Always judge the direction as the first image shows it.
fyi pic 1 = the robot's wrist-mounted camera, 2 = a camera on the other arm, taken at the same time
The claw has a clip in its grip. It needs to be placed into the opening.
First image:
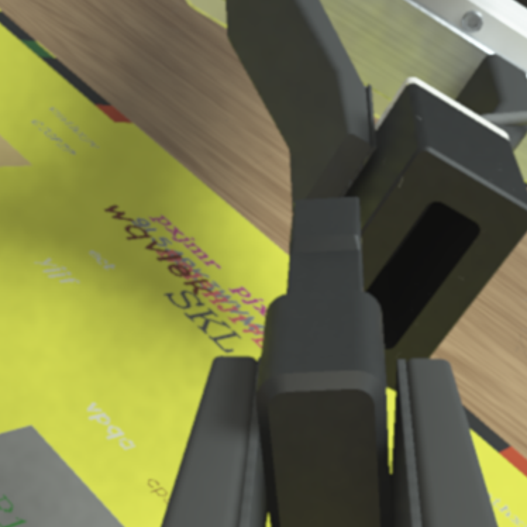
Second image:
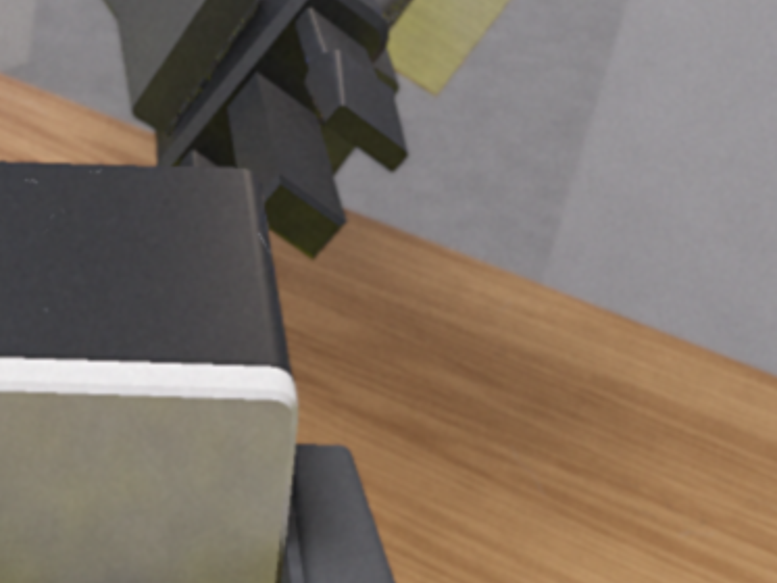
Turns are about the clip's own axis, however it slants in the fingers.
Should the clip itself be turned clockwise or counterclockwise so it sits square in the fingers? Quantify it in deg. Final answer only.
Clockwise, 4 degrees
